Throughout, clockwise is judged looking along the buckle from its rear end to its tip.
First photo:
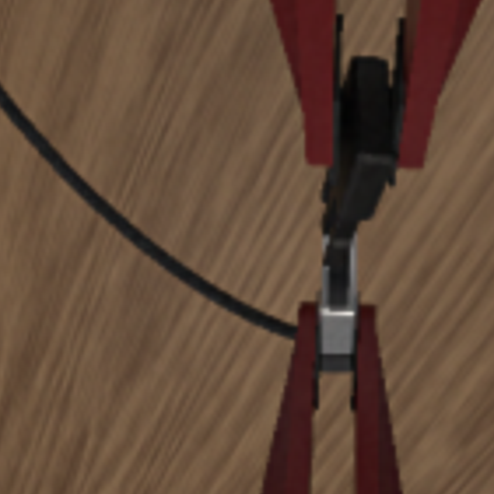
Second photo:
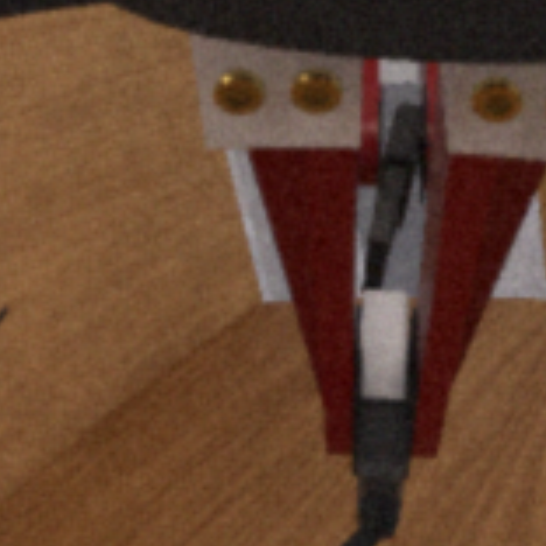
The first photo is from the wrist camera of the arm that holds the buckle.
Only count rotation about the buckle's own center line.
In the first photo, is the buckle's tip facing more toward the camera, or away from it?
away
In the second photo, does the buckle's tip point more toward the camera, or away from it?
toward
